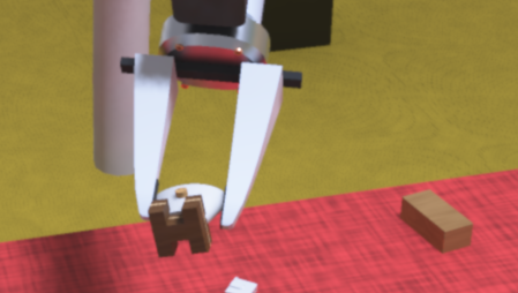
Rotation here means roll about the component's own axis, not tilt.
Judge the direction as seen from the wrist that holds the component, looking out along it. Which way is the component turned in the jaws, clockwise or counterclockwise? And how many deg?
14.1 degrees clockwise
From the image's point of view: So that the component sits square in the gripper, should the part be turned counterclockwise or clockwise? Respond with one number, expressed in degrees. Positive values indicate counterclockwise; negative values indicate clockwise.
-14.1
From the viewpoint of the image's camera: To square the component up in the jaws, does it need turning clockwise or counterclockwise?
Clockwise
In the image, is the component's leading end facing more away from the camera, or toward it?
Toward
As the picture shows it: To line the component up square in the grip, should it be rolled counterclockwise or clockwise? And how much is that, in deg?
14.1 degrees clockwise
